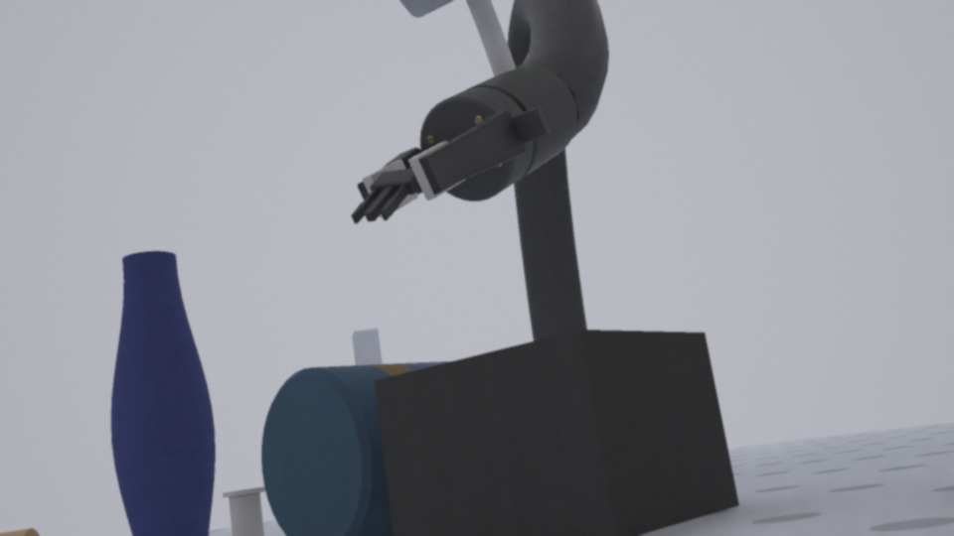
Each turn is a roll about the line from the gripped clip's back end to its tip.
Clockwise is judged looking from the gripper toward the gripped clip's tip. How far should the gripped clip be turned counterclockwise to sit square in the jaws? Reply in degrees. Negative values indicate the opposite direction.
-12
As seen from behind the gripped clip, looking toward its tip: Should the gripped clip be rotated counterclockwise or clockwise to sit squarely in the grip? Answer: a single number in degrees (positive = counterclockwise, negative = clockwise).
-12
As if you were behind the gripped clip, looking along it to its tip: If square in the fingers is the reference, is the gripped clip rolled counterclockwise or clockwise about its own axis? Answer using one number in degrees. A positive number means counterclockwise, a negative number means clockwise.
12
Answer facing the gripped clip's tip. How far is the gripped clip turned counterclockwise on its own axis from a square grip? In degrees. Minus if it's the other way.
-12
